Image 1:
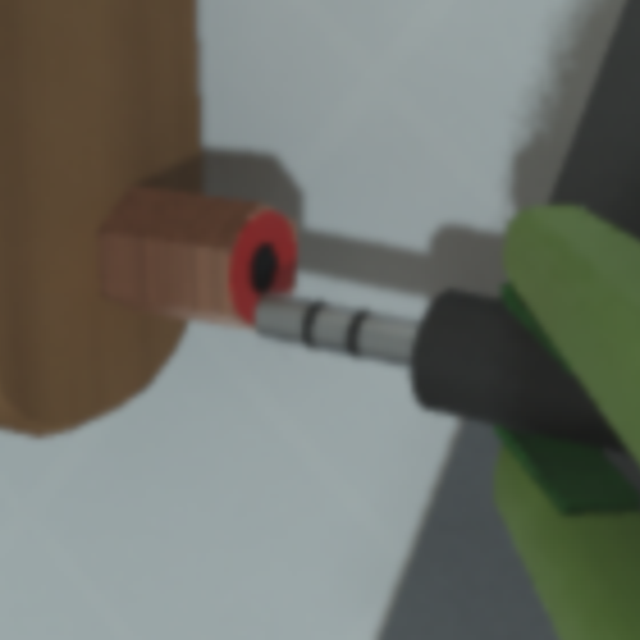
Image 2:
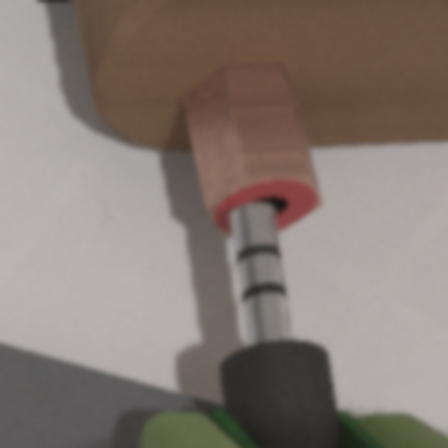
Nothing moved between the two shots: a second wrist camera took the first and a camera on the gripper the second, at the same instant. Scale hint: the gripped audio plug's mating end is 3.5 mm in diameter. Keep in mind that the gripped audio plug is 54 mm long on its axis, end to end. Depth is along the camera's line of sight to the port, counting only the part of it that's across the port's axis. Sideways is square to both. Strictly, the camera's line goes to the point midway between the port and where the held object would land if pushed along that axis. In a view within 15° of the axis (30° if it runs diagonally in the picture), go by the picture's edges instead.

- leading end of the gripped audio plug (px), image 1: [262, 313]
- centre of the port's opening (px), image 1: [263, 268]
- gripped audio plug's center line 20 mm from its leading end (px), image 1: [523, 366]
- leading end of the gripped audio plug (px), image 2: [251, 208]
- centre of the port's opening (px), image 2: [265, 207]
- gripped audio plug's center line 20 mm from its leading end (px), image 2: [283, 432]
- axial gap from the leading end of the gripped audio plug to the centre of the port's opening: 1.9 mm
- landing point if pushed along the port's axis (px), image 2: [247, 189]
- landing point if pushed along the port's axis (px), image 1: [239, 310]

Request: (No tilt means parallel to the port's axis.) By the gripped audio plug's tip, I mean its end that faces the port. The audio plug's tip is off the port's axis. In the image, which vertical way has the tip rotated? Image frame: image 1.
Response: Up

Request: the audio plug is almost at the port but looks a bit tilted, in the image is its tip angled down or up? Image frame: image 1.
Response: its tip is angled up.

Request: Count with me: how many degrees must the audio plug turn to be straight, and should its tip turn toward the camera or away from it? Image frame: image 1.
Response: 4 degrees, away from the camera.

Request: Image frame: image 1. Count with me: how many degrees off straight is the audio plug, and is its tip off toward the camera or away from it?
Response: 4 degrees, toward the camera.

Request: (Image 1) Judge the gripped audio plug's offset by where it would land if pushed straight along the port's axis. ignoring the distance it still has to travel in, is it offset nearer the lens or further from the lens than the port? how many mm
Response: nearer the lens, 2.0 mm
